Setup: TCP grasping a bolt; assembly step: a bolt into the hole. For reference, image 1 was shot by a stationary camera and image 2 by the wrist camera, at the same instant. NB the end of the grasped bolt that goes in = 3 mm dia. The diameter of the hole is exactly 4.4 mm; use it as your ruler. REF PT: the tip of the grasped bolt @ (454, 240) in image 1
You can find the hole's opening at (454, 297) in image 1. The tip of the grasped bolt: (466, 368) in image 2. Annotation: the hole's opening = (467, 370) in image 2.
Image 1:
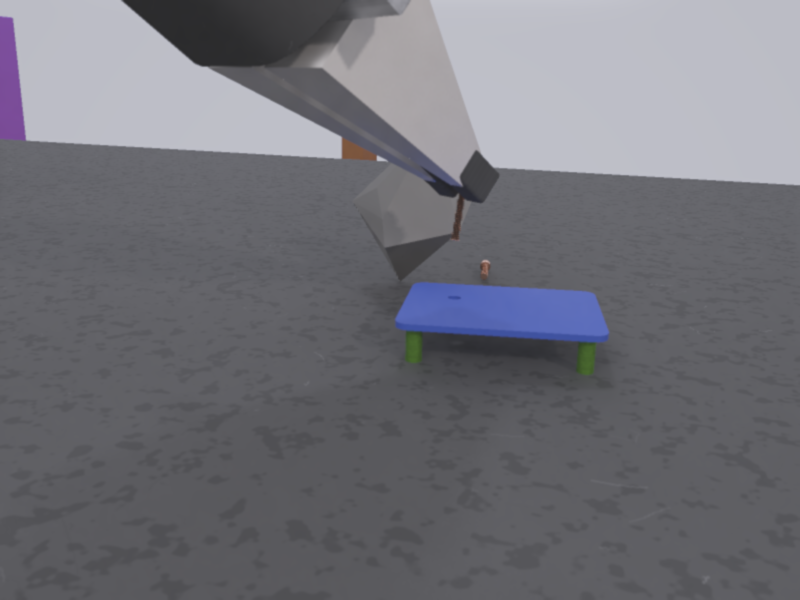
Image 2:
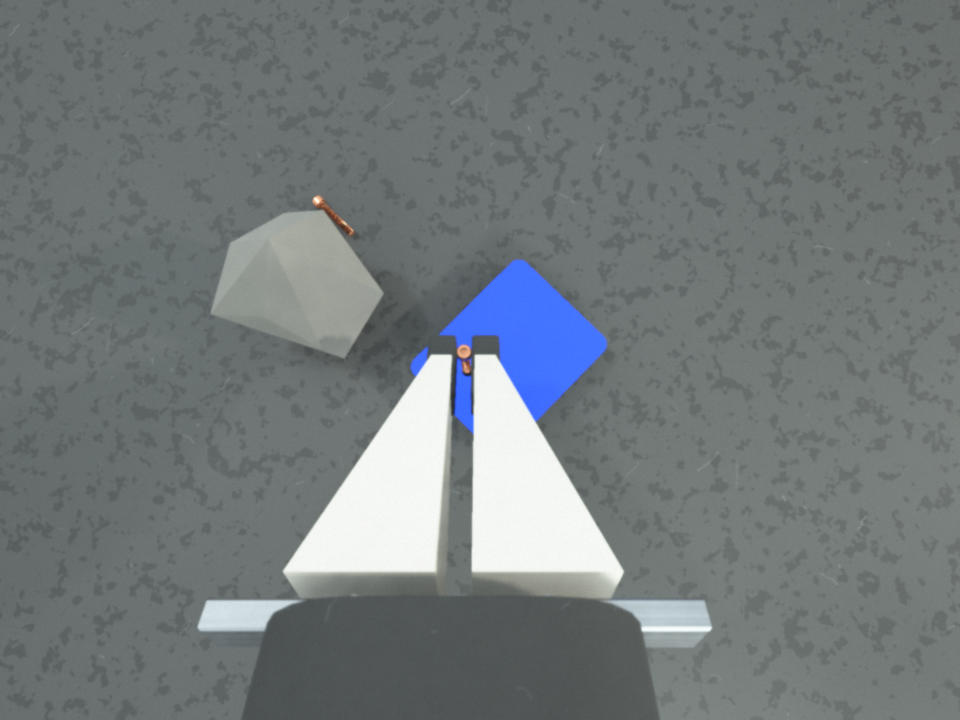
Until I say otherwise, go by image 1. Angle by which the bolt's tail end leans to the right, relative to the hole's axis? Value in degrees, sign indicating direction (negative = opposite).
6.7

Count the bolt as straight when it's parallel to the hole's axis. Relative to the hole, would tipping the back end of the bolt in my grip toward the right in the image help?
No

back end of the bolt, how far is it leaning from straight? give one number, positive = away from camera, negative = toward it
+6.7°

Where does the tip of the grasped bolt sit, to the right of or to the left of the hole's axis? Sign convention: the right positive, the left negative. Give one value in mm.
-1

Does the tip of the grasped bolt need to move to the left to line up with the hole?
no
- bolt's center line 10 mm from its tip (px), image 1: (459, 208)
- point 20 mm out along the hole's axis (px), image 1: (456, 236)
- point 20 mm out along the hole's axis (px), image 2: (466, 366)
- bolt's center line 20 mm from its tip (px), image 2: (464, 352)
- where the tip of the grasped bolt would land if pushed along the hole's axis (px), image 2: (467, 373)
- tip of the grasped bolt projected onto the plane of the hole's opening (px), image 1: (452, 298)

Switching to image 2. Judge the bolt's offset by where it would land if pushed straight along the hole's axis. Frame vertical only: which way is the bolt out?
Toward the bottom
